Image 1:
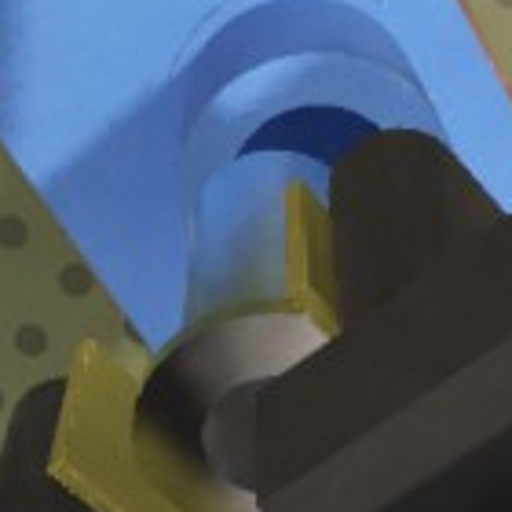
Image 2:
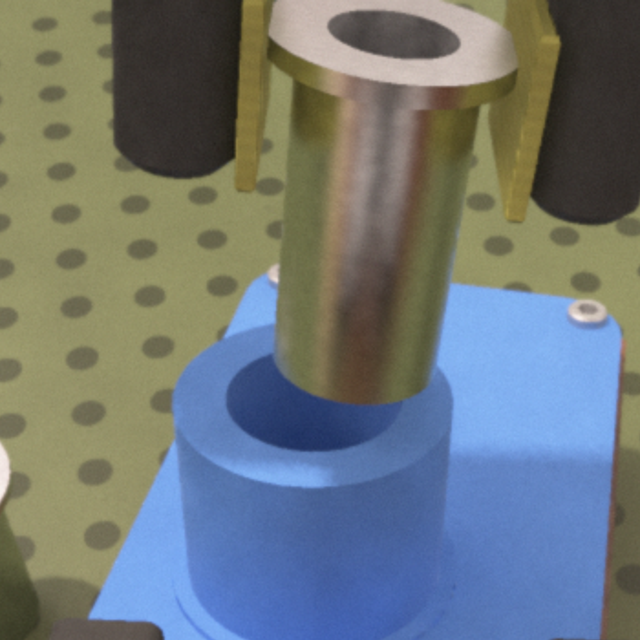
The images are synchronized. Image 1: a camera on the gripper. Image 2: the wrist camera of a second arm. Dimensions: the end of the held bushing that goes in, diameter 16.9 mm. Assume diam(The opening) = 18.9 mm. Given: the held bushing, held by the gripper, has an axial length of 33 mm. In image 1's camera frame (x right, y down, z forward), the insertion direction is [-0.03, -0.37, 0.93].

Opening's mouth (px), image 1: (316, 188)
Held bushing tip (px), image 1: (275, 224)
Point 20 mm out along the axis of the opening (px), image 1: (334, 273)
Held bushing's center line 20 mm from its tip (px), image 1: (277, 338)
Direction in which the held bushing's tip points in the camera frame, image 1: [0.01, -0.45, 0.89]
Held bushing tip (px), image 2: (355, 357)
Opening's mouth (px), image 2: (314, 397)
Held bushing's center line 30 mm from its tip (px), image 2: (389, 70)
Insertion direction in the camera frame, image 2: [-0.05, 0.74, 0.67]
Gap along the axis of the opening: 0.0068 m
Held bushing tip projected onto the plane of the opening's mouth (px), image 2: (354, 411)
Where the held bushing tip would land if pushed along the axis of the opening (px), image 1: (272, 198)
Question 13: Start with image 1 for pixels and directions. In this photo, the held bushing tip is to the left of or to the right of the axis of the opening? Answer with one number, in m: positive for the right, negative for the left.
-0.0049
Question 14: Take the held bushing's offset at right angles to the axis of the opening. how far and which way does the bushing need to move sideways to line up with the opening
4.9 mm right
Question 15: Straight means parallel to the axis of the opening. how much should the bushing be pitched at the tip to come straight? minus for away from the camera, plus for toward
-4°
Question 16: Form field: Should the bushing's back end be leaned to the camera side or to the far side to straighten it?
The back end should be leaned 4° to the camera side.
